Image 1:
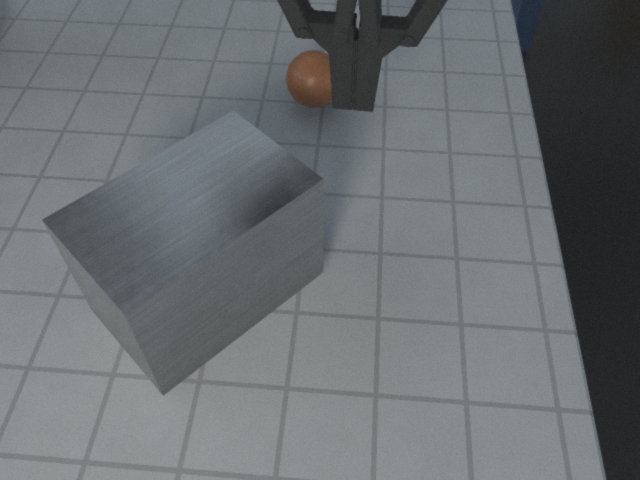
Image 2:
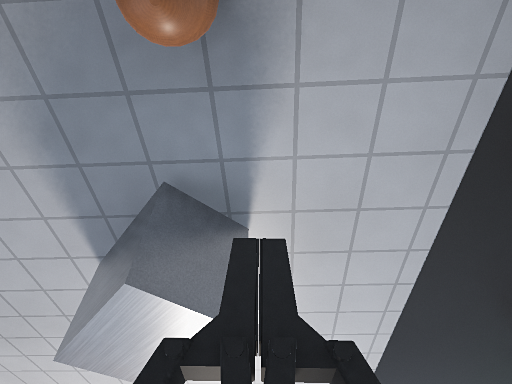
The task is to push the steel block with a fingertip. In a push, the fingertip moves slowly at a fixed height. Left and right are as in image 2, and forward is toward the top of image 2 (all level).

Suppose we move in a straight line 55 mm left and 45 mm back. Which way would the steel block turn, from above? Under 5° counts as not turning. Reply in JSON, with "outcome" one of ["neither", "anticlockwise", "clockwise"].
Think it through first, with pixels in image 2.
The push goes from (259, 247) to (136, 311).
In image 2, it goes mostly left.
The center of mass is at (157, 290). Projected to the push's height, it's at (143, 338).
The push's line passes above the center of mass.
Pushing left, above the center of mass, turns it counterclockwise.
Answer: {"outcome": "anticlockwise"}
